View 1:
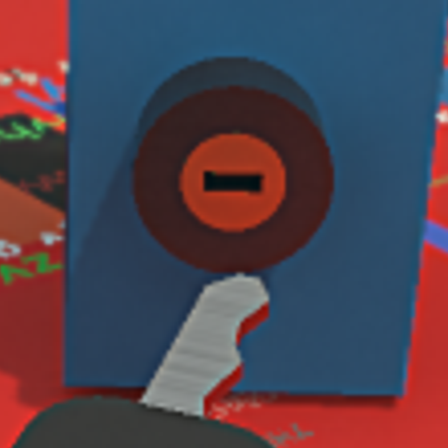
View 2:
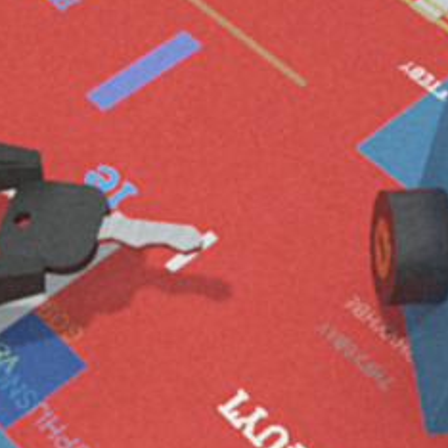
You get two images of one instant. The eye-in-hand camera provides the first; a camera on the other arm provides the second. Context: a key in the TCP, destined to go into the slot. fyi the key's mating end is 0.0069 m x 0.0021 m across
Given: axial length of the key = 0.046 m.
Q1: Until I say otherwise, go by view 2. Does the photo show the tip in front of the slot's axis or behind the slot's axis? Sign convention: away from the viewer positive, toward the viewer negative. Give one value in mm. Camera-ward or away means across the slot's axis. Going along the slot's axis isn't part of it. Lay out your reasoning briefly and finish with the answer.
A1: View 2: tip at (202, 244), slot at (382, 248)
View 1: tip at (248, 285), slot at (233, 182)
Let g be the gap along the axis, d the offset away from view 2's camera, and s the offset downward in view 2
s ≈ -2.6 mm
In view 2 it looks 37.5 mm out along the axis: 0.97 g + 0.22 d = 37.5
In view 1 it looks 0.5 mm across the axis (right is positive): -0.71 d + 0.71 s = 0.5
Solving: g = 39.4 mm, d = -3.3 mm
Answer: -3.3

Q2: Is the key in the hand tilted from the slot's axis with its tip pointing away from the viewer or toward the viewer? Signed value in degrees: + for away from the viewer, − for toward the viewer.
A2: -19

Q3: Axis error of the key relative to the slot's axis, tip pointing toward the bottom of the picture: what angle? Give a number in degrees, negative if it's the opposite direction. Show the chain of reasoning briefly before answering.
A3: Tip at (202, 244)
30 mm back along its center line: (71, 228)
If it were straight, that would be at (60, 250)
The difference has a component of 22.2 px toward the top of the picture
At about 4.72 px/mm, that's 22.2 / 4.72 = 4.7 mm
Its tail end leans asin(4.7 / 30) = 9° that way, so its tip points toward the bottom of the picture
Answer: 9

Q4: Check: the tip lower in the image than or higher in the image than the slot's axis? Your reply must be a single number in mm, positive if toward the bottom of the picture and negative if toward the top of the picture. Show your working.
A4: Tip at (202, 244), slot at (382, 248)
Gap along the axis ≈ 39.2 mm
Pushed straight in, it lands at (385, 236)
Its miss has a component of 12.4 px toward the top of the picture
Scale that way ≈ 4.7 px/mm
Offset = 12.4 / 4.7 = 2.6 mm
Answer: -2.6
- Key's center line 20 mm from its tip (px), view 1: (184, 405)
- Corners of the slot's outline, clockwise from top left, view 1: (204, 171), (263, 174), (262, 193), (203, 190)
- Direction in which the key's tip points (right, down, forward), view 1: [0.32, -0.60, 0.74]
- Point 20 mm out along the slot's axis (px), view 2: (290, 252)
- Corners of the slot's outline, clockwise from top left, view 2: (380, 231), (385, 259), (383, 266), (378, 238)
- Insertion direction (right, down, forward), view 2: [1.00, -0.05, 0.04]
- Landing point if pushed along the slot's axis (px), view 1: (234, 150)
